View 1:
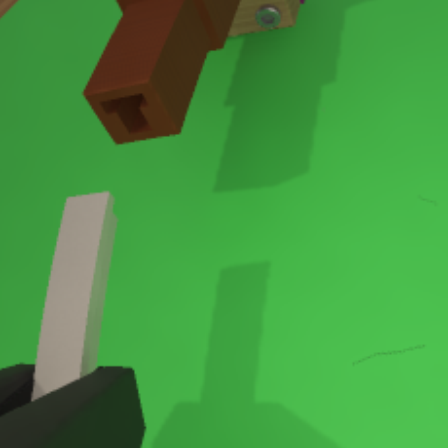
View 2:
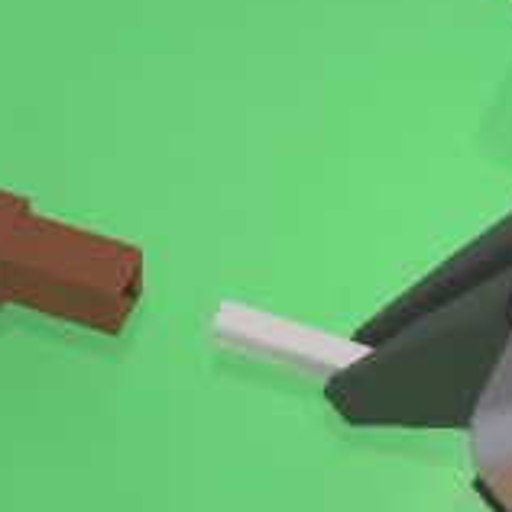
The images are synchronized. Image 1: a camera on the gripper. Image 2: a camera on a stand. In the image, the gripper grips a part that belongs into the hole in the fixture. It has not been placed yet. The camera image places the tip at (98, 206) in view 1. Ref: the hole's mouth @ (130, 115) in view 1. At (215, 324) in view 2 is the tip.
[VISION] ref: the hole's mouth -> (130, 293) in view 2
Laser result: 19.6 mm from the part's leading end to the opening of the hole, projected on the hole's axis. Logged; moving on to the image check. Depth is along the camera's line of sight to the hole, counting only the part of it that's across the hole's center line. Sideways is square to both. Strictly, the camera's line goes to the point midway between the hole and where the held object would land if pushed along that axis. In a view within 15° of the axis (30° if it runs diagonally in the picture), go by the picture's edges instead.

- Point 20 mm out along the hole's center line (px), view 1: (98, 205)
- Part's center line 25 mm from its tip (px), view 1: (73, 355)
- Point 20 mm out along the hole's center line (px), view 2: (218, 321)
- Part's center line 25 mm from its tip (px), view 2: (329, 362)
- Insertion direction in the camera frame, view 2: [-0.92, -0.32, 0.23]
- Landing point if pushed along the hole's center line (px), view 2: (129, 296)
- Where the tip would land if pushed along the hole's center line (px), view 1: (130, 118)
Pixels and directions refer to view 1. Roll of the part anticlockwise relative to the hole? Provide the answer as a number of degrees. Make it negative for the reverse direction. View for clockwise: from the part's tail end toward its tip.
-5
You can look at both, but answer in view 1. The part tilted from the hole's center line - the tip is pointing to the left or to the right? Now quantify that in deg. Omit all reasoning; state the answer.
Left, 6°
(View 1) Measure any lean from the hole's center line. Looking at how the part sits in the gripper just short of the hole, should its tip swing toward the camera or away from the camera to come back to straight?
Its tip should swing 2° away from the camera.
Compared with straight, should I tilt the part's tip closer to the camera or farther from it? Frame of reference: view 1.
Farther from the camera.
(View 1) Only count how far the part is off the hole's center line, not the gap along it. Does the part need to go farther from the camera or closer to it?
Closer to the camera, by 1 mm.
